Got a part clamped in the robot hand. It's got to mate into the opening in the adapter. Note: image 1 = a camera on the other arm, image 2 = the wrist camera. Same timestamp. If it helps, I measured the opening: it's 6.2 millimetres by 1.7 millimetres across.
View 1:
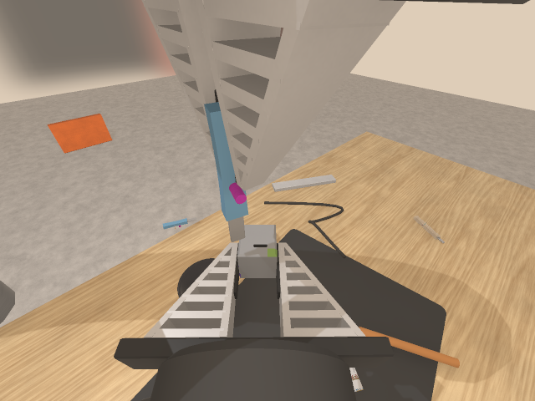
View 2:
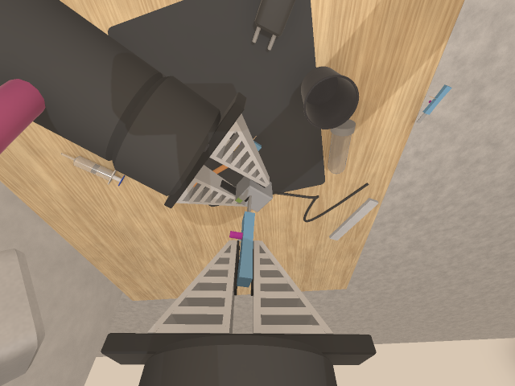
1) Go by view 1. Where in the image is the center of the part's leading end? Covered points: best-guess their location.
[238, 239]
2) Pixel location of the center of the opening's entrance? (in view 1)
[260, 245]
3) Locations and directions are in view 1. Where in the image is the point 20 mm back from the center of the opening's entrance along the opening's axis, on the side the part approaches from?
[260, 213]
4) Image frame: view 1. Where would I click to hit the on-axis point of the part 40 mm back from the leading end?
[228, 152]
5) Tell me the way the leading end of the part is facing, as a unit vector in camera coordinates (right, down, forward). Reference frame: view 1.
[-0.01, 0.73, 0.68]
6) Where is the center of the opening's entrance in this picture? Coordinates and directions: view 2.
[247, 198]
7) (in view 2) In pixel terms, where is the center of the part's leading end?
[249, 198]
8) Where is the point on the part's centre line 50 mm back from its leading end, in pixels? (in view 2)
[244, 274]
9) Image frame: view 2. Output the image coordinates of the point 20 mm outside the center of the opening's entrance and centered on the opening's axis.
[247, 221]
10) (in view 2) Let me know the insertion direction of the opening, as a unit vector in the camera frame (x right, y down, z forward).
[-0.01, -0.67, 0.74]
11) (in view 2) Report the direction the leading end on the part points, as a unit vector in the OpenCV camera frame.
[0.02, -0.66, 0.75]
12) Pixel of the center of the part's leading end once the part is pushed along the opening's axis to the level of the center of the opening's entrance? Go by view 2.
[249, 187]
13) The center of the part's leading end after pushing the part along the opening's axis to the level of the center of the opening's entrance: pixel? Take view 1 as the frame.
[239, 254]
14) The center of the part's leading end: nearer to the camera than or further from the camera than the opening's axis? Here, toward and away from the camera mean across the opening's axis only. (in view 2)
Nearer
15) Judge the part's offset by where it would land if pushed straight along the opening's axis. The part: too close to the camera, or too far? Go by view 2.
Too close
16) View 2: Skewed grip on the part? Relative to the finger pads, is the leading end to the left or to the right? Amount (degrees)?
Right, 1°
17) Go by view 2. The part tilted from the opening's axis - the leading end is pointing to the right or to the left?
Right
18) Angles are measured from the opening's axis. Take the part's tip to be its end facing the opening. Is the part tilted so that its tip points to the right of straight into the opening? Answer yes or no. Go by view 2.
yes
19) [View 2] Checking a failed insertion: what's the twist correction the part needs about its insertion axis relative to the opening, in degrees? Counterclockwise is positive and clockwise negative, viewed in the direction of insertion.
-24°
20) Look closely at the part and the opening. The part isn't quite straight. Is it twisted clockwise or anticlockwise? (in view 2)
anticlockwise
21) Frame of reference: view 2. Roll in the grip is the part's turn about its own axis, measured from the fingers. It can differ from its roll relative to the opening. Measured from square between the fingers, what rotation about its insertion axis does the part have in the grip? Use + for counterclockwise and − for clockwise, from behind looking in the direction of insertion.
-11°
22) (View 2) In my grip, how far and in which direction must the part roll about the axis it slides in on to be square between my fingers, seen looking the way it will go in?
11° counterclockwise
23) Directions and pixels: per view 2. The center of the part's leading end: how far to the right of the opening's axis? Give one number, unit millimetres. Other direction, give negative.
1.3
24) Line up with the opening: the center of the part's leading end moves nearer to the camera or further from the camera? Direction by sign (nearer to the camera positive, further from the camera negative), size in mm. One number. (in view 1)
-3.8
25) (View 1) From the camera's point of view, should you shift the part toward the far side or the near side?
The far side
